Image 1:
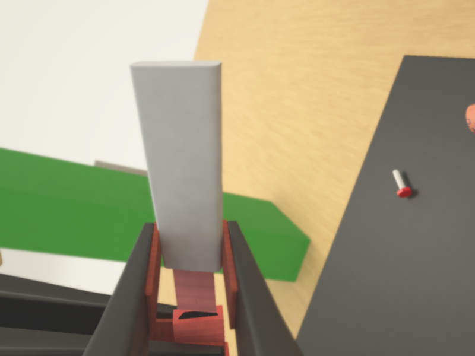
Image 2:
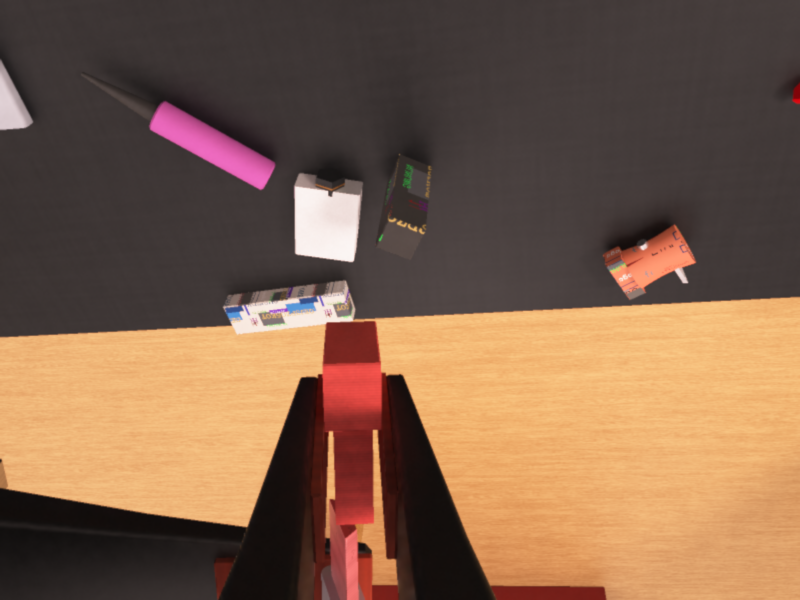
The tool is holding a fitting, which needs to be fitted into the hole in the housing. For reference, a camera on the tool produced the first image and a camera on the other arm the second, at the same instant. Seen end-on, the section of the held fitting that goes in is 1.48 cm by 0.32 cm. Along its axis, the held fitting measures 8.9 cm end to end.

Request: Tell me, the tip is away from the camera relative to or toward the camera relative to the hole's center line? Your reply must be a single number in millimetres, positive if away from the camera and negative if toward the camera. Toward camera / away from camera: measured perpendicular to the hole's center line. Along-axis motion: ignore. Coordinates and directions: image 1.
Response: -2
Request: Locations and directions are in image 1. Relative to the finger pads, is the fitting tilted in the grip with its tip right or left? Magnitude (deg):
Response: Right, 4 deg
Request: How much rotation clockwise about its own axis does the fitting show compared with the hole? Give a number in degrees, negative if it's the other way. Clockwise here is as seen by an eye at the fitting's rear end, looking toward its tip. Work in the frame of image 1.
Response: 14
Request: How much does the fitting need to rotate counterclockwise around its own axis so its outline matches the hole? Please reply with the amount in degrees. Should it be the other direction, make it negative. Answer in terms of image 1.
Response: 14
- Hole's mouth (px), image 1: x=198, y=314
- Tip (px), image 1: x=197, y=308
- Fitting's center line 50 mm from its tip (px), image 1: x=186, y=188
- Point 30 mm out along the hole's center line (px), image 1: x=192, y=249
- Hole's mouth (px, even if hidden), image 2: x=354, y=495
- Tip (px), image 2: x=343, y=516
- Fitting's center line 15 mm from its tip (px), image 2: x=345, y=574
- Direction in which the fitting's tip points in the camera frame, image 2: [0.01, -0.95, -0.32]
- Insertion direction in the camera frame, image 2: [0.01, -0.95, -0.32]
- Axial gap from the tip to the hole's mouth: 5 mm
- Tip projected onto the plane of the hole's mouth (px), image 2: x=343, y=496
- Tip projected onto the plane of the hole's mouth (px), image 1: x=198, y=318
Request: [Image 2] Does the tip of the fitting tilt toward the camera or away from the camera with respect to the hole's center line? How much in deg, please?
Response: 0 deg
